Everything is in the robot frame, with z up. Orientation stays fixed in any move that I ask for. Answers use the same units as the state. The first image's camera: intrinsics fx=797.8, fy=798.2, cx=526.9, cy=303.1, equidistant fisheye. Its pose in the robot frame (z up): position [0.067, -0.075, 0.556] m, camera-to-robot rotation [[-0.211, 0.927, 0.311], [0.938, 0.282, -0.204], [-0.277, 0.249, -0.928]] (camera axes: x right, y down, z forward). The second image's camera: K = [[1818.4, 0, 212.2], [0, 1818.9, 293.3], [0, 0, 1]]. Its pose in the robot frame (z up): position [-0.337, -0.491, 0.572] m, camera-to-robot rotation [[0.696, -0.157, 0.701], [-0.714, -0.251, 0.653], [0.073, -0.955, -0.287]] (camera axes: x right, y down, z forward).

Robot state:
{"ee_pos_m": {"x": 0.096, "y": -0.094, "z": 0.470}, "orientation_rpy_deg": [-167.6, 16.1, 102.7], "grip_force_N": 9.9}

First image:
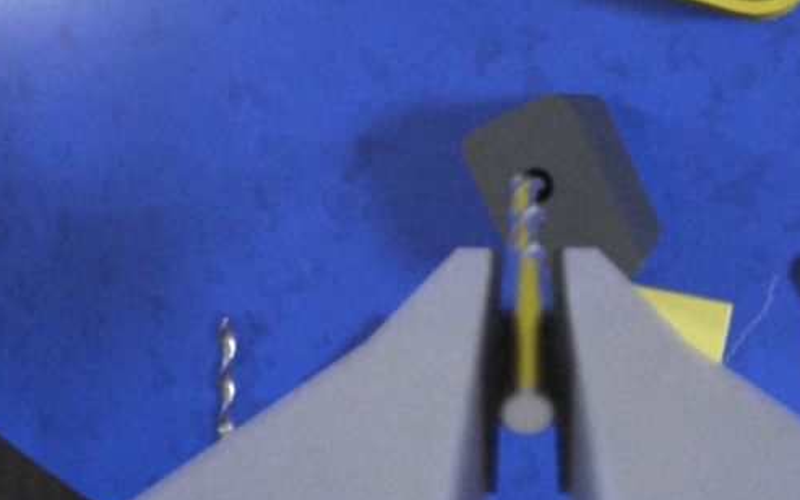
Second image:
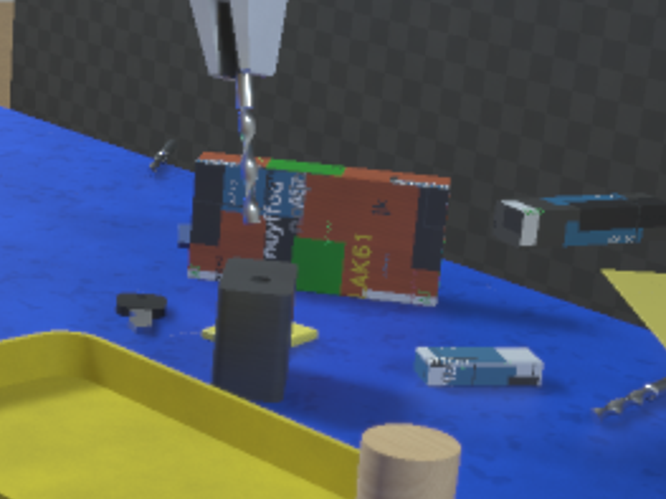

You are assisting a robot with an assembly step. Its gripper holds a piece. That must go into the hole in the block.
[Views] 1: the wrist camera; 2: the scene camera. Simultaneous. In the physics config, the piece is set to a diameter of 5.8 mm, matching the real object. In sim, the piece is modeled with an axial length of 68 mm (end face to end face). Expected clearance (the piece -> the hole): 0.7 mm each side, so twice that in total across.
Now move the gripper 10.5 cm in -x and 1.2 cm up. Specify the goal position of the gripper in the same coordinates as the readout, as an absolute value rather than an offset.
{"x": -0.009, "y": -0.094, "z": 0.482}
